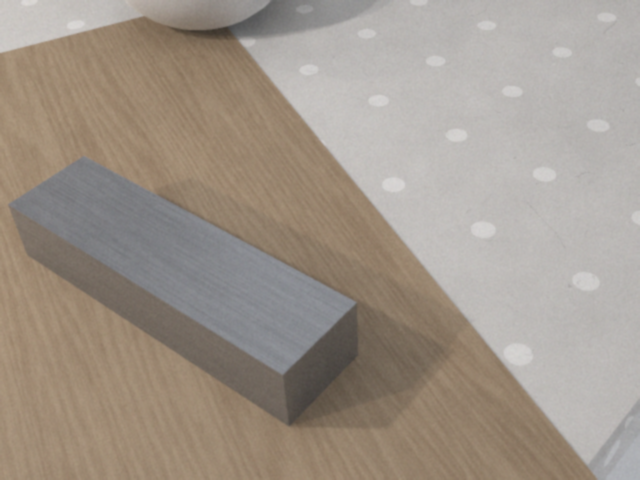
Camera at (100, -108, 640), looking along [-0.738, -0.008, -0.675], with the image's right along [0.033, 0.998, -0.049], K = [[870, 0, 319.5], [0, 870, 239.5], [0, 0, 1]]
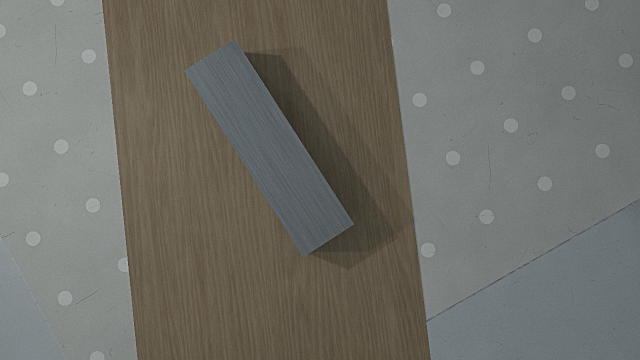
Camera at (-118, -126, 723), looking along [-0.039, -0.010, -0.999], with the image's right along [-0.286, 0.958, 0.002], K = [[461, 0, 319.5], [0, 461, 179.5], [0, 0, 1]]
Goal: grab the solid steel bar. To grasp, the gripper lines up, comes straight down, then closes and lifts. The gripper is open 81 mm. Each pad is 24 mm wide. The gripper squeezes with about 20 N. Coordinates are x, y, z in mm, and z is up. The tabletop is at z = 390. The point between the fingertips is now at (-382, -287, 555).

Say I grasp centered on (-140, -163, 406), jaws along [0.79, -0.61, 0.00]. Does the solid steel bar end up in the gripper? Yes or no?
Yes
